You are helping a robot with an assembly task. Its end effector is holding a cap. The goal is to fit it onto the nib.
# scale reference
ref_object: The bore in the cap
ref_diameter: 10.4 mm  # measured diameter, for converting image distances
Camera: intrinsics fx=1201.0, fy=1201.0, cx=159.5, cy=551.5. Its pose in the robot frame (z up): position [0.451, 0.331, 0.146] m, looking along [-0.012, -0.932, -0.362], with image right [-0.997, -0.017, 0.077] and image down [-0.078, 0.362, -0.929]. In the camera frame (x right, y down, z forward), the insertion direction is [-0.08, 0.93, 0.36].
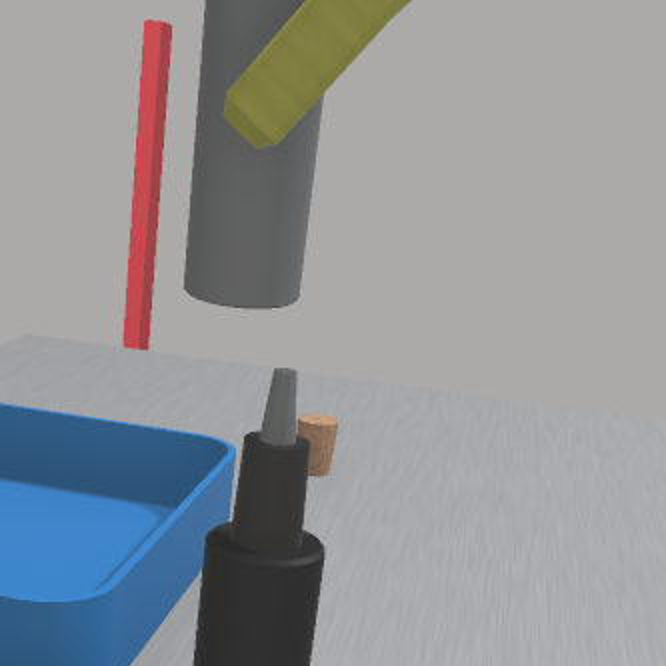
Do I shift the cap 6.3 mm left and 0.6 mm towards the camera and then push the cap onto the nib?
No. That move goes the wrong way. Swing the cap's rear end 6° away from the camera, pivoting on its leading end. Shift the cap 6.3 mm right and 0.6 mm towards the camera. Then slide it straight on.

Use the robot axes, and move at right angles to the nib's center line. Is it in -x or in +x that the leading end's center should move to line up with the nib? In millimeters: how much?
-x, 6.2 mm

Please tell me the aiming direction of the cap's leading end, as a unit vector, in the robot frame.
[-0.01, -0.10, -1.00]

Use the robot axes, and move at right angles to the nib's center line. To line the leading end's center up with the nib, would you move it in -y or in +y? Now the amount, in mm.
+y, 1.1 mm

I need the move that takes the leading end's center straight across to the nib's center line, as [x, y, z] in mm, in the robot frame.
[-6.2, 1.1, 0.0]

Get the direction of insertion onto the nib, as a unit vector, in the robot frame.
[0.00, 0.00, -1.00]
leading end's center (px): [241, 293]
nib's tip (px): [285, 370]
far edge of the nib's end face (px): [285, 368]
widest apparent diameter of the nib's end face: 23 px
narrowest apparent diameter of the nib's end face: 5 px
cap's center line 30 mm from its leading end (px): [268, 21]
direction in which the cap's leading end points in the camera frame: [-0.07, 0.89, 0.45]
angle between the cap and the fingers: 38°
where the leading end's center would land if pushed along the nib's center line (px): [234, 364]
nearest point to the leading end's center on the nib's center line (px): [293, 299]
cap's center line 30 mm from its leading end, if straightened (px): [268, 21]
